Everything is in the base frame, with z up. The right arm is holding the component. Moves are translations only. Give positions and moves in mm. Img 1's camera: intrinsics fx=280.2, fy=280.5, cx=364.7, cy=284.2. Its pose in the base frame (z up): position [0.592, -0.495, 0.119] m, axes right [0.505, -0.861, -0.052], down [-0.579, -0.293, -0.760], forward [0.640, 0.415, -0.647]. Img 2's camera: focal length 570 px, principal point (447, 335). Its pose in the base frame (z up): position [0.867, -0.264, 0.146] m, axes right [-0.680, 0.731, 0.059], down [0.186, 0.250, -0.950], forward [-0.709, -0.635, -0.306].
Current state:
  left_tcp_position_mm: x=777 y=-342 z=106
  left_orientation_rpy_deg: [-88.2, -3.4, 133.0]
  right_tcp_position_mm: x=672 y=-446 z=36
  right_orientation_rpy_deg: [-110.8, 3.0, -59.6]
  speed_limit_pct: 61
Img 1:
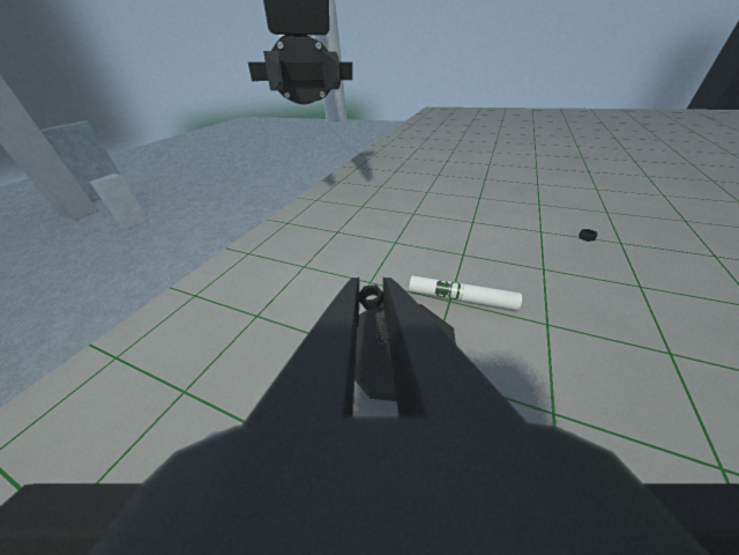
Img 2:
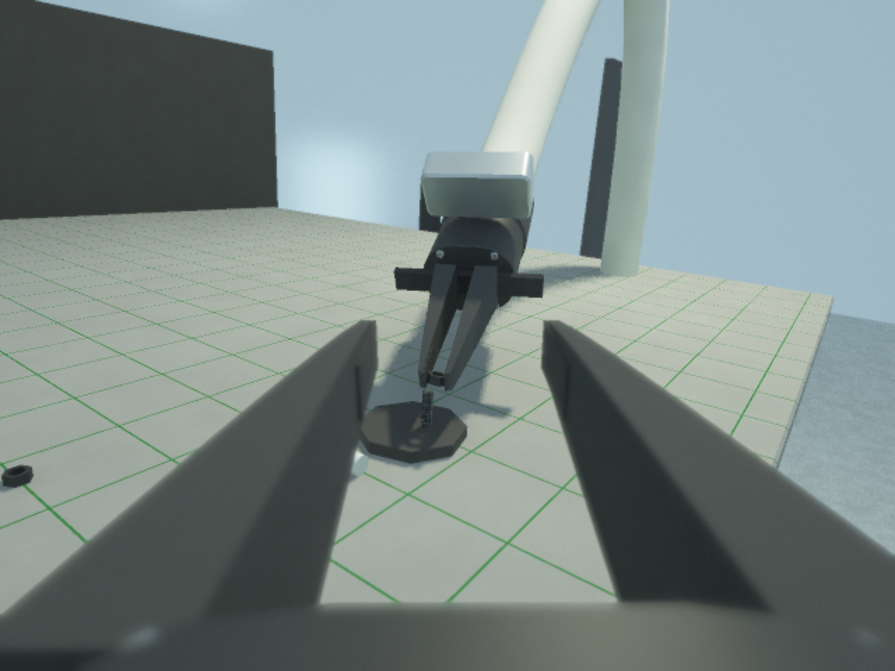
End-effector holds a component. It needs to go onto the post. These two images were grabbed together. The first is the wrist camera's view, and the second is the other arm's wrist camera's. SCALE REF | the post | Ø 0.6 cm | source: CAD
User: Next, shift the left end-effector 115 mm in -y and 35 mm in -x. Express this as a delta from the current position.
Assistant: x=-35 y=-115 z=0
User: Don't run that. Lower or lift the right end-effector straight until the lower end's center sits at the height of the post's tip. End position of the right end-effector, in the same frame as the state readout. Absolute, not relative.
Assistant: x=672 y=-446 z=30
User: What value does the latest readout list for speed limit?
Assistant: 61%
